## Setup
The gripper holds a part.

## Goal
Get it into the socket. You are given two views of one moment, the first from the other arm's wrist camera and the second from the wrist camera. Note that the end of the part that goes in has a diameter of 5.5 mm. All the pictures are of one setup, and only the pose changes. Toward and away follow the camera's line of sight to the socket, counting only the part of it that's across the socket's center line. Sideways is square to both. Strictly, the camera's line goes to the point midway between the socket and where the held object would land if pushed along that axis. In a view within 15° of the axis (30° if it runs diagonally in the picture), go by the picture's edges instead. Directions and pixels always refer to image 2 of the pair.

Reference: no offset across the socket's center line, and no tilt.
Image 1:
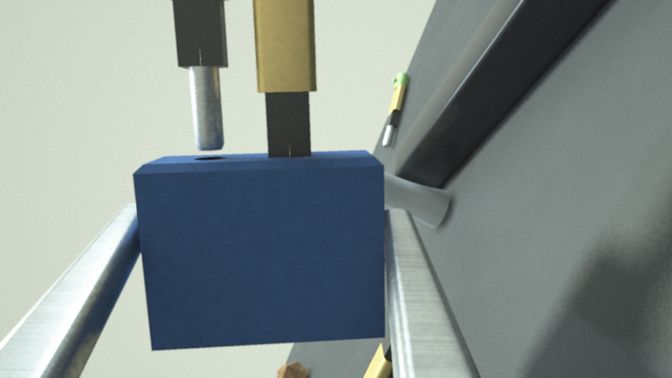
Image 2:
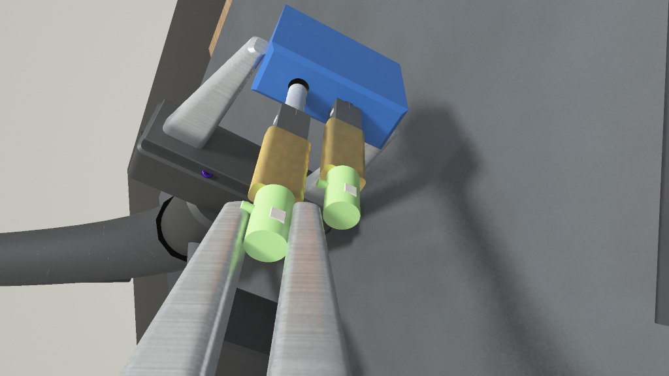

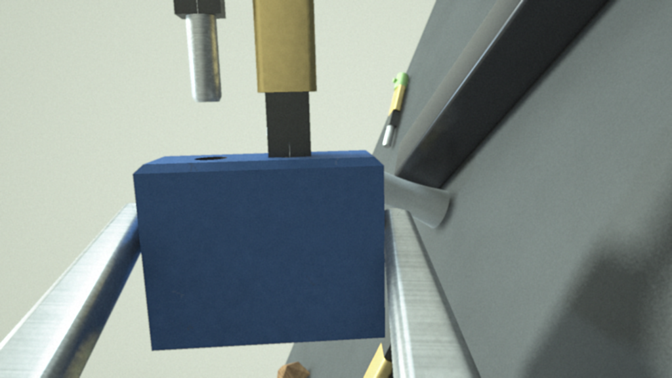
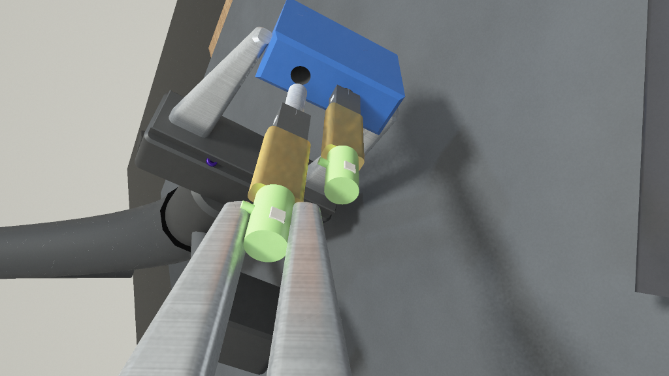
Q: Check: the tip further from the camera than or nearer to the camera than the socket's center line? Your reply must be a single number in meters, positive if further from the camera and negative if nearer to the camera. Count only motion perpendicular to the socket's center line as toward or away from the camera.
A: -0.0002

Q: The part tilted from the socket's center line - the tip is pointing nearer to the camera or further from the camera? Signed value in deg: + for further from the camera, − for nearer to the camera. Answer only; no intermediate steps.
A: 0

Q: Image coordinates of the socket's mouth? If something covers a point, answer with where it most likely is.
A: [300, 75]

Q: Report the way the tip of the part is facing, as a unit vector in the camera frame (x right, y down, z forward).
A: [0.03, -0.62, 0.78]

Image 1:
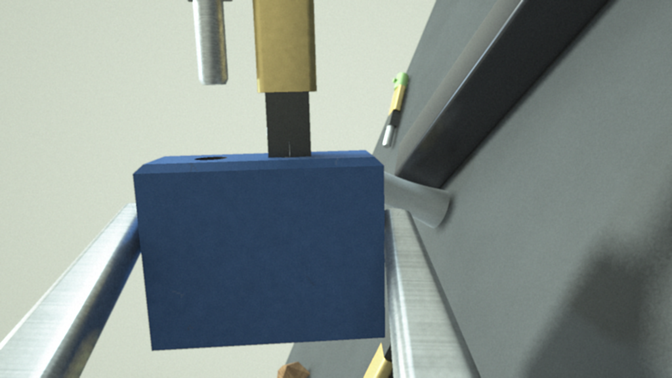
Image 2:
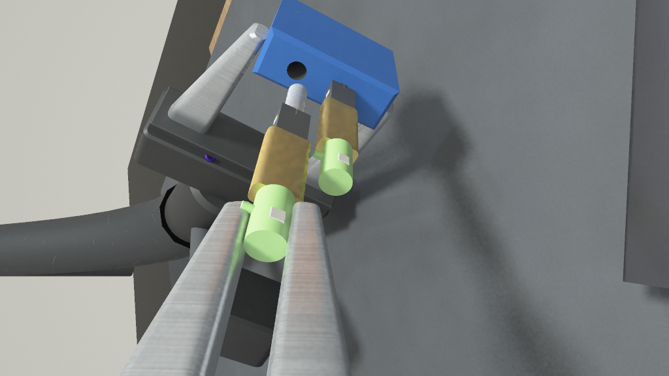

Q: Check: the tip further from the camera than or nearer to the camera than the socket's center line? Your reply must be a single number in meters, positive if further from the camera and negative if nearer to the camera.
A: -0.0005

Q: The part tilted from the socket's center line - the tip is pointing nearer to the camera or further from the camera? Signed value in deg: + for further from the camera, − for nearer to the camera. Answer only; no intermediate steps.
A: 0

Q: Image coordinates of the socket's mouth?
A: [296, 70]

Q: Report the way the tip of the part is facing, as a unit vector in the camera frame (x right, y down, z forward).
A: [0.03, -0.62, 0.78]

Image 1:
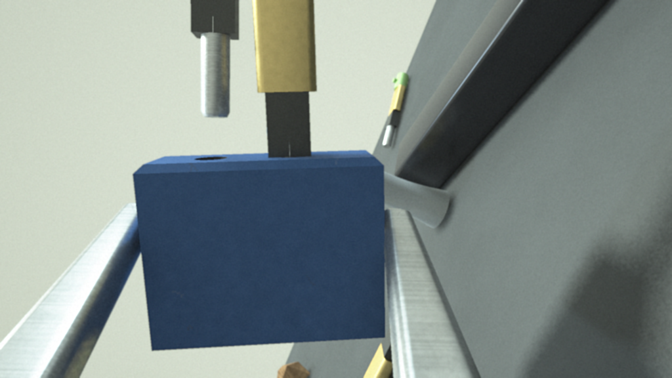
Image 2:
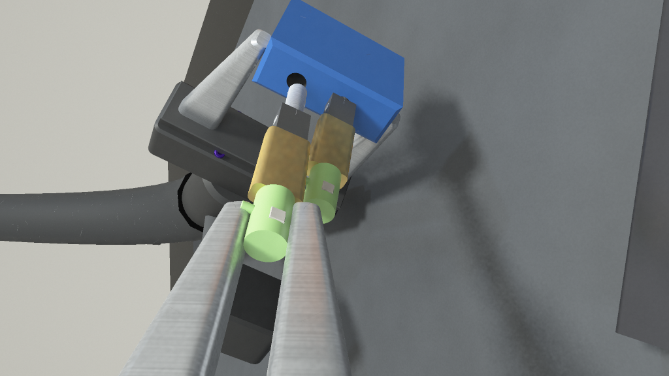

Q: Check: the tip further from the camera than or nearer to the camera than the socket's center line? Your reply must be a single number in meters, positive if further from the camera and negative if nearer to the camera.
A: -0.0022

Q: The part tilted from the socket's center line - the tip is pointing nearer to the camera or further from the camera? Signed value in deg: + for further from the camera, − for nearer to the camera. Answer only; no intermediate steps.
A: 5

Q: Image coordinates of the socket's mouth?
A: [296, 82]

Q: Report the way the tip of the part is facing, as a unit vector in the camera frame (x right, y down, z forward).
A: [0.03, -0.62, 0.78]
